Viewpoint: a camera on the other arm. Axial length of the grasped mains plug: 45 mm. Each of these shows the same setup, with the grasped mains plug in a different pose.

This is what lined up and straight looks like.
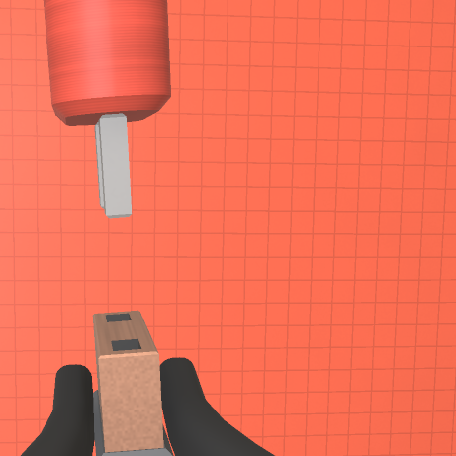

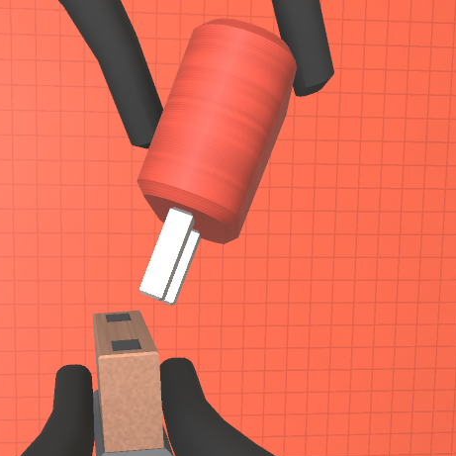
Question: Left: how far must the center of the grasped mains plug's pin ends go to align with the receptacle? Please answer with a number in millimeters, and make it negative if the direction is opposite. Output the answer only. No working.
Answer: 7
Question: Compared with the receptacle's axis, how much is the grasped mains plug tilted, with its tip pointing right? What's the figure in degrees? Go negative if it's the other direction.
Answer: -24
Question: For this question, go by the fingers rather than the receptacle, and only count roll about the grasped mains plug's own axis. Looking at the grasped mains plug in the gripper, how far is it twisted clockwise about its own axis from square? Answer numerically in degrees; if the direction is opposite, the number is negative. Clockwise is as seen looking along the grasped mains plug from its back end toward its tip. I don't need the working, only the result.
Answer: -9
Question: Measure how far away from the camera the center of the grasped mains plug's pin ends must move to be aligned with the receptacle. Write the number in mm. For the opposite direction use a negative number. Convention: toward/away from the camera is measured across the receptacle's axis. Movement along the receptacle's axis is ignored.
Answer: -6
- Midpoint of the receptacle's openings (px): (121, 330)

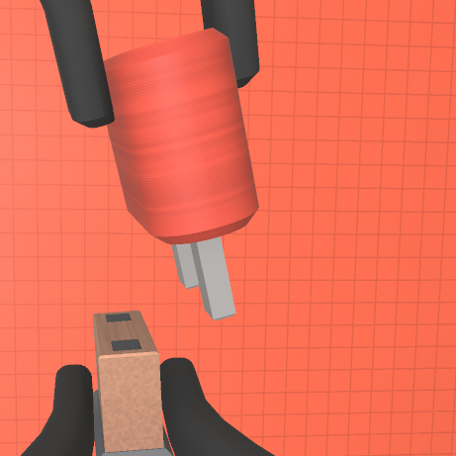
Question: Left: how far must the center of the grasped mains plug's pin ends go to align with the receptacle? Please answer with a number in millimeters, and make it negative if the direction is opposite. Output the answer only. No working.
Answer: 16
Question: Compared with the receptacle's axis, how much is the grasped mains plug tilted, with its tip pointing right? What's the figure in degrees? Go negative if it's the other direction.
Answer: 10
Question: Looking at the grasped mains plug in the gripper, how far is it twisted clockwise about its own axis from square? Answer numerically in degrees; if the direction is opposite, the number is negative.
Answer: 0
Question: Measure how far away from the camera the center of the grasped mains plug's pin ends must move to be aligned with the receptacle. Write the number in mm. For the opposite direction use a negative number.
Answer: -7
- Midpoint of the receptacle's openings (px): (121, 330)

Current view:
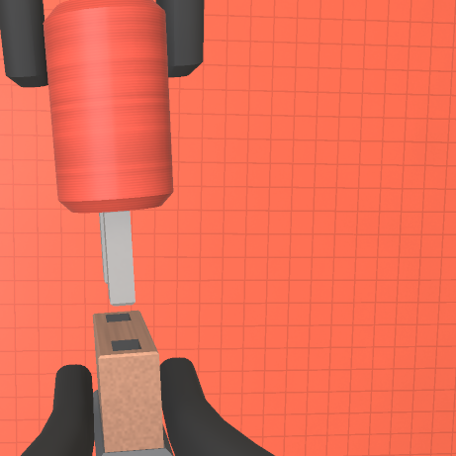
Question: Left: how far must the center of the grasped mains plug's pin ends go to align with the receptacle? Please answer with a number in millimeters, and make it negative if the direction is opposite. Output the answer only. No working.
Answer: 0
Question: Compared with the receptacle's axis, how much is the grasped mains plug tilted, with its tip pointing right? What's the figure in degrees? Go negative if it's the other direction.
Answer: 0
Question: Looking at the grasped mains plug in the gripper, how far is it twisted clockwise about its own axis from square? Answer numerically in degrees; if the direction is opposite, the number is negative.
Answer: 0
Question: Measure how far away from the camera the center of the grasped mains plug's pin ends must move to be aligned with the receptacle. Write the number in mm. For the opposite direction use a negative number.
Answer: 0
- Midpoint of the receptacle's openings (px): (121, 330)

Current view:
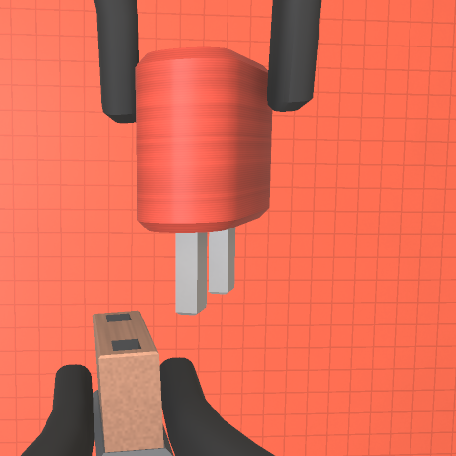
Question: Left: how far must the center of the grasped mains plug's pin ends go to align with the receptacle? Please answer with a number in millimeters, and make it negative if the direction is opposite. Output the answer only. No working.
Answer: 16
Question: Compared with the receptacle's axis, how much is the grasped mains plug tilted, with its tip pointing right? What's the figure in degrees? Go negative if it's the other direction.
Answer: -2
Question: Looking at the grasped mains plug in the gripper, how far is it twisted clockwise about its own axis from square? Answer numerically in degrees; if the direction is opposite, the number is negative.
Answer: 25
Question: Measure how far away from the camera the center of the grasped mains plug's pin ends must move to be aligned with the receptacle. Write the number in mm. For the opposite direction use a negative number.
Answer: -16
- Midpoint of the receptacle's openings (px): (121, 330)

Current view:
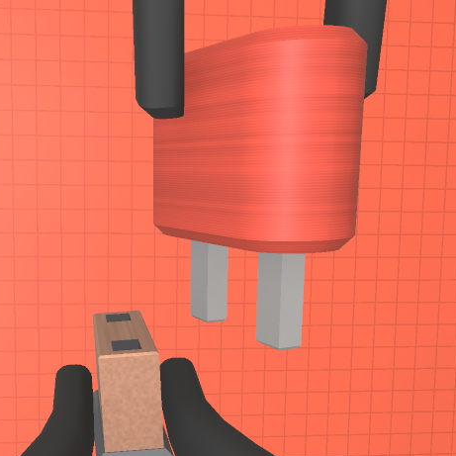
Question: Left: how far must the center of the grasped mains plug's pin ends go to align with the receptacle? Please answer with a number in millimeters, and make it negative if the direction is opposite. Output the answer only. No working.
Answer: 21
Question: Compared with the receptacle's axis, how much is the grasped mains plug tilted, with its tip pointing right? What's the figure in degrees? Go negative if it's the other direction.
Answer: -3
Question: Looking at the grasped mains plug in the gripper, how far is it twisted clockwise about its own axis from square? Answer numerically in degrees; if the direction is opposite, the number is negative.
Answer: -19
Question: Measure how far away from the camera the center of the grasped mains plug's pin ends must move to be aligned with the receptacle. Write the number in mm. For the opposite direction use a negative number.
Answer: 7
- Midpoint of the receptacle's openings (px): (121, 330)

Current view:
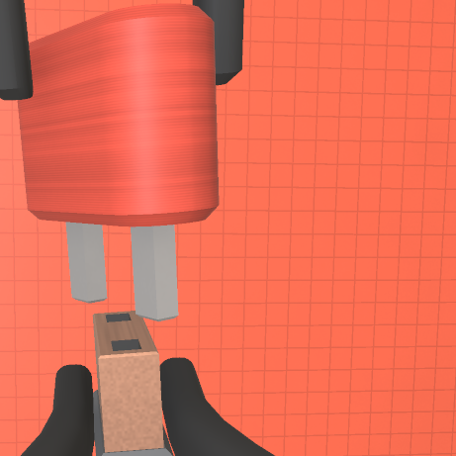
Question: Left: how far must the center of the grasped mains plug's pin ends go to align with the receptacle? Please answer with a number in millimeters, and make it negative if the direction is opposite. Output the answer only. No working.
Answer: 0
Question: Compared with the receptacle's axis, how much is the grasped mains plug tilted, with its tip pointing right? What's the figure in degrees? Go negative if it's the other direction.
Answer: 0
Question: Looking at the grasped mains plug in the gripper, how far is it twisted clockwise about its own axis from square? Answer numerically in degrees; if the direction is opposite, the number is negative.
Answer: -29
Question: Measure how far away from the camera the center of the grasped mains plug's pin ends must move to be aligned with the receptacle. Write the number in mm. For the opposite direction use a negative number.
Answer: 5
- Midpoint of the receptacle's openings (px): (121, 330)

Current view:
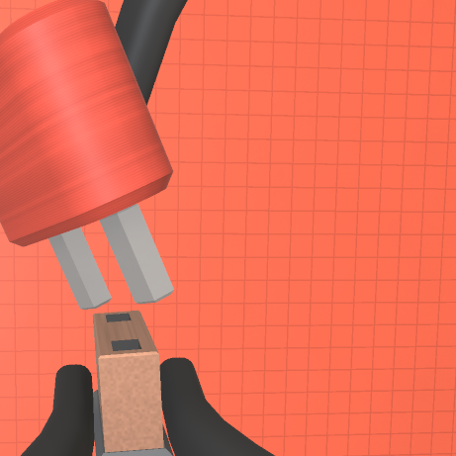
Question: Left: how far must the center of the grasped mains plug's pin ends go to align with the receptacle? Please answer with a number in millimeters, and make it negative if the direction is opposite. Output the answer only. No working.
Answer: 1
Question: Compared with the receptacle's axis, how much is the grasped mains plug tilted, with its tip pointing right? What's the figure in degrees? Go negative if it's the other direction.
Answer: 20
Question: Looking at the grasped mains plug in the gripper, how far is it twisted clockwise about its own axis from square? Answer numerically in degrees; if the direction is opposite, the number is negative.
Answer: 6
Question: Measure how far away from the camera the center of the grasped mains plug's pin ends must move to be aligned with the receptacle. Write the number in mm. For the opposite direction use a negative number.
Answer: 4
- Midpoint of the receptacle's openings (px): (121, 330)
